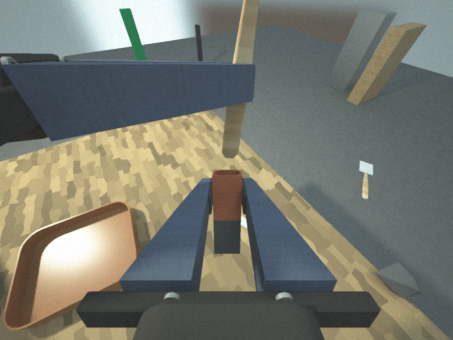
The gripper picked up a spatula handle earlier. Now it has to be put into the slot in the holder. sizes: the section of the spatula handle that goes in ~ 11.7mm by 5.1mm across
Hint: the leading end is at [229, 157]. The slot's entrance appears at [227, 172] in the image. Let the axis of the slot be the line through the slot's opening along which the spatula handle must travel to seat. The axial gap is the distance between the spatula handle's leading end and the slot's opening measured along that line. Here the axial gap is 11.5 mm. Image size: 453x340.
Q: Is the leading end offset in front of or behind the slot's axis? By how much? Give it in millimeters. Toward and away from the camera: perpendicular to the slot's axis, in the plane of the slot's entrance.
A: Can't tell exactly from this view: probably between 3 mm in front and 7 mm behind. A closer look or another angle would help.
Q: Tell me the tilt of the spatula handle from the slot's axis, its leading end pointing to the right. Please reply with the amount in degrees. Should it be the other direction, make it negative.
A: -6
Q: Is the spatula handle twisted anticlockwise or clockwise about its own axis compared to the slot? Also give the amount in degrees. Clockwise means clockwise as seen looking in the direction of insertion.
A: Can't tell exactly from this view: somewhere between 3 deg clockwise and 27 deg anticlockwise. I'd look again from closer, or from another side.
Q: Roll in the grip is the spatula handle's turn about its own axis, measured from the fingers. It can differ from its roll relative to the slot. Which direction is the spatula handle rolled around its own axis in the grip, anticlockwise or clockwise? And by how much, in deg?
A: Hard to tell from this view: somewhere between 35 deg clockwise and 5 deg clockwise. A closer look or another angle would help.
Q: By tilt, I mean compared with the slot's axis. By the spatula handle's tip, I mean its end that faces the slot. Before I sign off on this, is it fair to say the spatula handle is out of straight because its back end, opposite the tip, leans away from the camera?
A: No
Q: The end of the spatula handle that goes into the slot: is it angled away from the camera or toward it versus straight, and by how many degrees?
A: Away from the camera, 23°
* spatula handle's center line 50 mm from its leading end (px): [239, 81]
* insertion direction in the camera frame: [0.00, 0.95, 0.31]
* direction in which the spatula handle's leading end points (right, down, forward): [-0.10, 0.75, 0.65]
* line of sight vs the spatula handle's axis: 54 deg
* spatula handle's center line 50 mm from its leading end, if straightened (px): [229, 79]
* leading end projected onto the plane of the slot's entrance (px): [229, 172]
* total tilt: 24 deg
